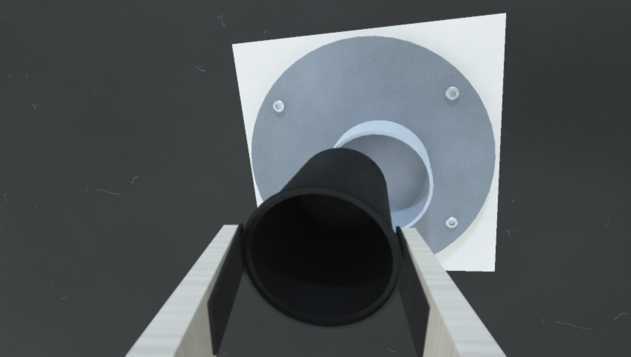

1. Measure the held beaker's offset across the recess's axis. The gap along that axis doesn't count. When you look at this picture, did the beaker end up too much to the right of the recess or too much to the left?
left
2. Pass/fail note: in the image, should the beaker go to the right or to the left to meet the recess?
To the right
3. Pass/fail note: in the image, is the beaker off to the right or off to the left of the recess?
Off to the left
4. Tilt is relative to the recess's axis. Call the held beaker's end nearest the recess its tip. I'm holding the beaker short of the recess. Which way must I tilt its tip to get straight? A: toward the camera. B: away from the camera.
B
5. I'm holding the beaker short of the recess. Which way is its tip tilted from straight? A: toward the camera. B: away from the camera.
A
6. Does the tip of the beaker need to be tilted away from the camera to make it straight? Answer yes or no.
yes
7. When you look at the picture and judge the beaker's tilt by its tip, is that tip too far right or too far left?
The tip is too far left.
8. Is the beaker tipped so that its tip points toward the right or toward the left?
Its tip points toward the left.
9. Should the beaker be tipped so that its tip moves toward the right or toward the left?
Its tip should move toward the right.
